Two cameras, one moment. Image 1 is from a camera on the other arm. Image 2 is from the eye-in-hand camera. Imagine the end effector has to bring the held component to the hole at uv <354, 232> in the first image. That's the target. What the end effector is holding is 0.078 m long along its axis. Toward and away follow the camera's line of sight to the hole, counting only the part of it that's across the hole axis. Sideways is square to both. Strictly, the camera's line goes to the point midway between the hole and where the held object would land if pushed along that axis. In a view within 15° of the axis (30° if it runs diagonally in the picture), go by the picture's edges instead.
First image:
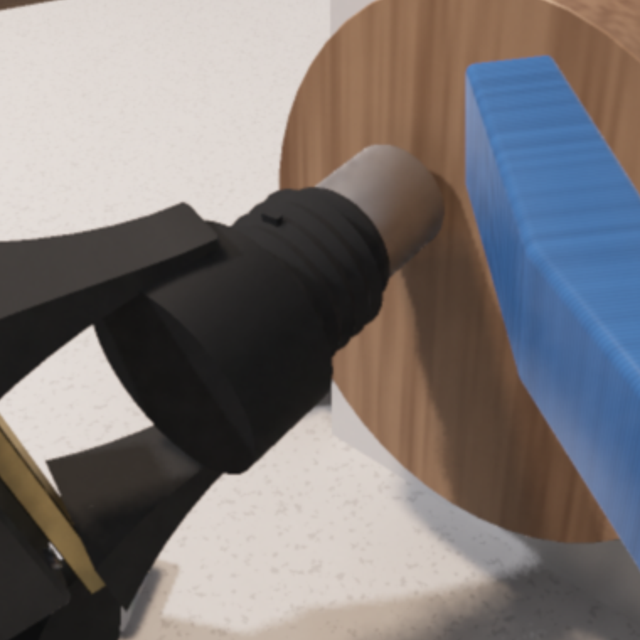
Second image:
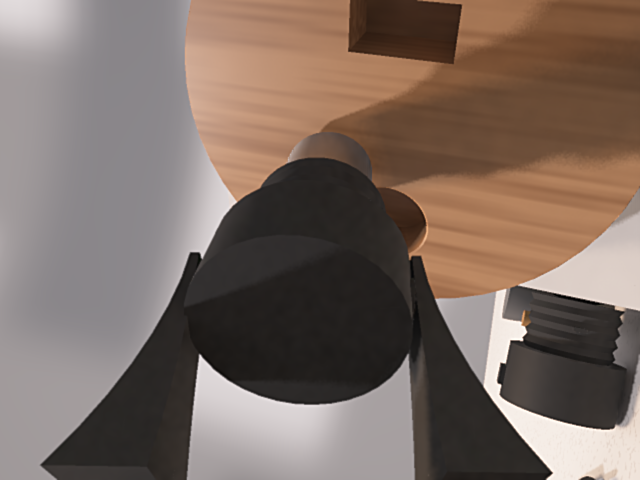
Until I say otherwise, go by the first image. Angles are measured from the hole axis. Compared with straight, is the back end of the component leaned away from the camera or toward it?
Away from the camera

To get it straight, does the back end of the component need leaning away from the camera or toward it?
Toward the camera

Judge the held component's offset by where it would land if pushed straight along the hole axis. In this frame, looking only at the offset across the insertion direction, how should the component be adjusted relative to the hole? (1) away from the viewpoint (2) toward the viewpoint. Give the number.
1

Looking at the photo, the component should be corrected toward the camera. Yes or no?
No

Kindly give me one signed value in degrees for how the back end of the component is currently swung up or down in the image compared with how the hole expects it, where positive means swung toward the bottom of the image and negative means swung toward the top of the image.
+13°

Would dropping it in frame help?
Yes

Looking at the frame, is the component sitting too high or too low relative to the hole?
Too high

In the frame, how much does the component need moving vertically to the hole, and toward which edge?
5 mm, toward the bottom edge
